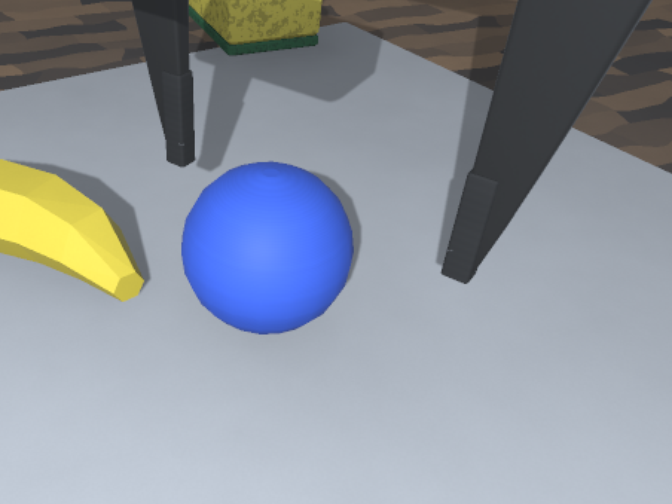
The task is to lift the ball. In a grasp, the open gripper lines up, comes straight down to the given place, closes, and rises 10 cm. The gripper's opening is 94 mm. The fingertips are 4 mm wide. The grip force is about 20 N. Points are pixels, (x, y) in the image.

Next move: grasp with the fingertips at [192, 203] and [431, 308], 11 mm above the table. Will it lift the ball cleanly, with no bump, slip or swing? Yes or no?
No
